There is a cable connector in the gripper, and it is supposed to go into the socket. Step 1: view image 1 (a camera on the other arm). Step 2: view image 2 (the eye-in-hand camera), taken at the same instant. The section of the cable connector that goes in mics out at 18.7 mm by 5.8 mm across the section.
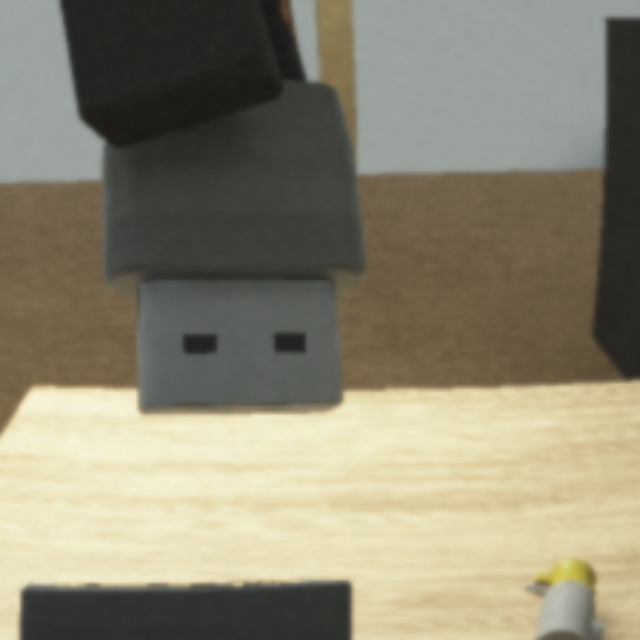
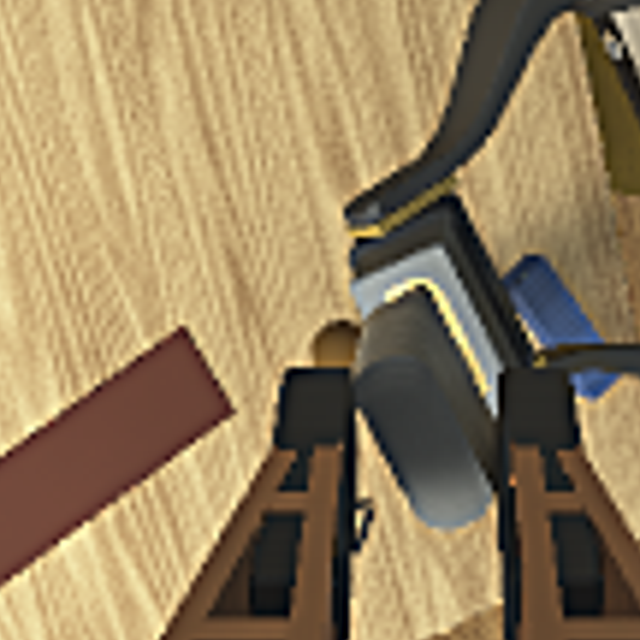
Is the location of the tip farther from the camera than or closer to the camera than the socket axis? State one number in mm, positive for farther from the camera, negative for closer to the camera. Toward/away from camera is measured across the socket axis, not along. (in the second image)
-6
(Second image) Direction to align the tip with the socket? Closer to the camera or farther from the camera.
Farther
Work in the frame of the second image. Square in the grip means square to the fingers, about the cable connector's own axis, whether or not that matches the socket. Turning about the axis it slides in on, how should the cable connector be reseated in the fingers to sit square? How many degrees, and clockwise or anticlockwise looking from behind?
26 degrees clockwise
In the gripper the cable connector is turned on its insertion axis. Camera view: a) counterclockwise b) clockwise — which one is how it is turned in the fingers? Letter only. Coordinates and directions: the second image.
a
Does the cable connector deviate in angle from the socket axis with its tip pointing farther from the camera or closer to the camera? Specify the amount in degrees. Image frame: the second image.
0°
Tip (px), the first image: (241, 410)
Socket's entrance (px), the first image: (179, 584)
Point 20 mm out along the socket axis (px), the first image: (179, 372)
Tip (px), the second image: (437, 347)
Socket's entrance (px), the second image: (436, 347)
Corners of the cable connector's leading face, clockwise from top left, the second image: (387, 297), (426, 280), (485, 397), (447, 412)
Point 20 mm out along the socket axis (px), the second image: (427, 401)
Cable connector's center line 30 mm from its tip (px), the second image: (423, 441)
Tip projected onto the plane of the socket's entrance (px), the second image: (443, 308)
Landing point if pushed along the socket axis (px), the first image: (242, 583)
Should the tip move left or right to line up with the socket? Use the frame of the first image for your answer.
Left
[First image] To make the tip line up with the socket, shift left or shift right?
Left
